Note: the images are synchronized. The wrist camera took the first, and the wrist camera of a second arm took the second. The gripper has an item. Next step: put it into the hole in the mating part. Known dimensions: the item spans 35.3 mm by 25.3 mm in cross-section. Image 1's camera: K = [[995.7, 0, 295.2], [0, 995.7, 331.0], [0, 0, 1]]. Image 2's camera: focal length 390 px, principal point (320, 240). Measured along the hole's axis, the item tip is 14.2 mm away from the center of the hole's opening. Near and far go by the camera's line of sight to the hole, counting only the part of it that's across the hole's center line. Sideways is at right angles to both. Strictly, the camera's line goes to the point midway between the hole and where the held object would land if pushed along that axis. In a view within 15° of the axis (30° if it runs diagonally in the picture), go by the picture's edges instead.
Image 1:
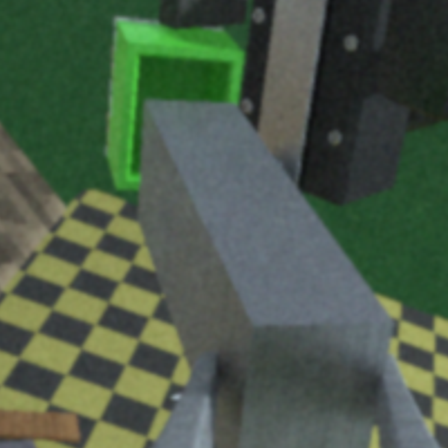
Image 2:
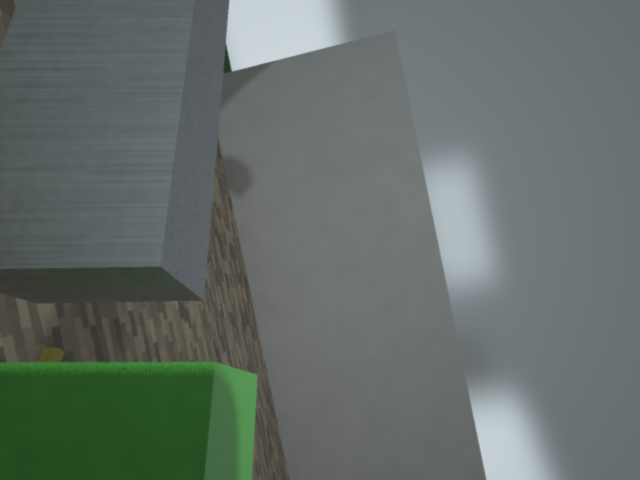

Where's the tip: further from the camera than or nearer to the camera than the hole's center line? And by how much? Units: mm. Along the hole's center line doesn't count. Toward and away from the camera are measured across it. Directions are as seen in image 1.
further, 6.5 mm
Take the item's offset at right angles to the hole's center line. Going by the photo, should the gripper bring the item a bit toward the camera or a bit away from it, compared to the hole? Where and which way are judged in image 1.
A bit toward the camera, 6.5 mm.
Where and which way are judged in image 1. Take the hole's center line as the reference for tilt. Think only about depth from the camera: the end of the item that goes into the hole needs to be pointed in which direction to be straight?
Away from the camera
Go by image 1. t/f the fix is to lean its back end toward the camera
true
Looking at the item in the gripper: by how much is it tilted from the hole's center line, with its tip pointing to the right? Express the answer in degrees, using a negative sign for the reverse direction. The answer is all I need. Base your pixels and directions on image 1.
0
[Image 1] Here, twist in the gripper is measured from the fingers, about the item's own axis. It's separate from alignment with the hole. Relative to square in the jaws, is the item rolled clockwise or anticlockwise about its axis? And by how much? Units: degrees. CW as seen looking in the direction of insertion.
clockwise, 7 degrees
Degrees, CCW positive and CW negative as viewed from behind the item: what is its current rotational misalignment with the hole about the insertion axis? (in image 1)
2°
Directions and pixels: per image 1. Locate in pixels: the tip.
(185, 162)
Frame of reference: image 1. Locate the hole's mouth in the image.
(179, 122)
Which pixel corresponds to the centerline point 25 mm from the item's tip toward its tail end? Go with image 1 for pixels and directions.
(202, 196)
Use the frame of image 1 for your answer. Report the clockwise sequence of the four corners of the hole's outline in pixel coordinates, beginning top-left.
(139, 55), (230, 64), (215, 183), (129, 178)
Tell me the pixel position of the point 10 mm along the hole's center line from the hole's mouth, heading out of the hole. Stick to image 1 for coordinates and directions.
(184, 132)
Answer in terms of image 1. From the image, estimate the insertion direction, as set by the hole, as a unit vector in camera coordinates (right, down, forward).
[-0.25, -0.48, 0.84]
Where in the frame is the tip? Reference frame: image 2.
(88, 287)
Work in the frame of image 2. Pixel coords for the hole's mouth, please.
(114, 370)
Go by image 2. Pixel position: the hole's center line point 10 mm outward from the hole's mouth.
(125, 311)
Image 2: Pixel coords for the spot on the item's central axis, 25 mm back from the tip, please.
(111, 168)
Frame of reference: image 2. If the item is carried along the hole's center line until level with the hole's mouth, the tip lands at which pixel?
(69, 370)
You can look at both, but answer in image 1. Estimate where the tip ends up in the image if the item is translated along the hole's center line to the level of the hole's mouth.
(177, 146)
